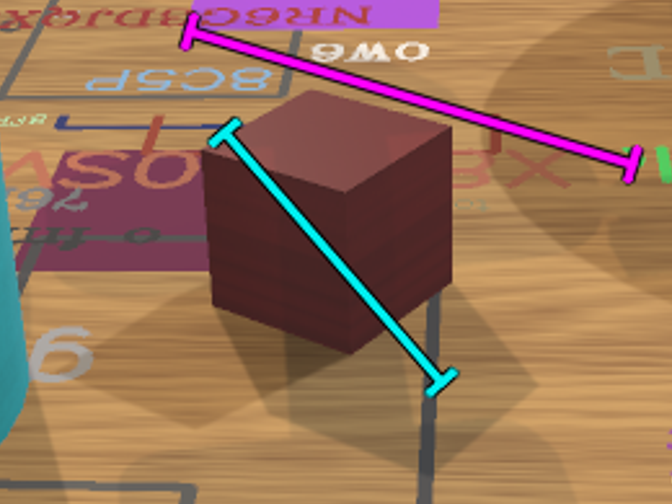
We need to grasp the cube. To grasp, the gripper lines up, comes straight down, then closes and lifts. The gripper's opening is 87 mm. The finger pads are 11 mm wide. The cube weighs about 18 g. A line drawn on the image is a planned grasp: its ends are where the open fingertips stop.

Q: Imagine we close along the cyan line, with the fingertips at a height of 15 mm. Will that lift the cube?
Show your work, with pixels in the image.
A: Open fingertips: [224, 132] and [441, 382]
Way in: clear.
The fingers overlap it by 12 mm from their tips.
Width at the pads: 32 mm
Once gripped, the pads press on it about 15° from head-on.
Weight: about 18 g
Center of mass: [329, 217], 6 mm horizontally from the middle of where it's gripped
The pads can hold that.
Answer: Yes.
